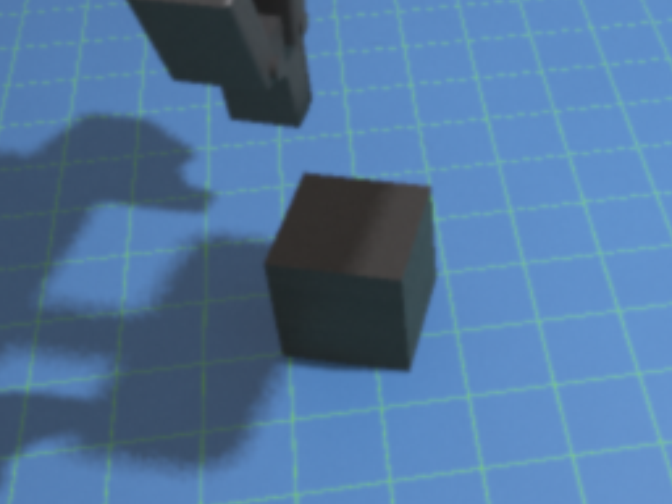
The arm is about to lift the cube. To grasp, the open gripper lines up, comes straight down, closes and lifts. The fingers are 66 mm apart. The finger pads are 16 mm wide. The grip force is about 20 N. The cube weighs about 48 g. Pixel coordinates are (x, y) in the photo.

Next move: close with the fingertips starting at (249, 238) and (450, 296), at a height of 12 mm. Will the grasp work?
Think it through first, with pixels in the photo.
Way in: clear.
The fingers overlap it by 26 mm from their tips.
Width at the pads: 40 mm
Once gripped, the pads press on it about 10° from head-on.
Weight: about 48 g
Center of mass: (356, 271), 7 mm horizontally from the middle of where it's gripped
The pads can hold that.
Answer: Yes
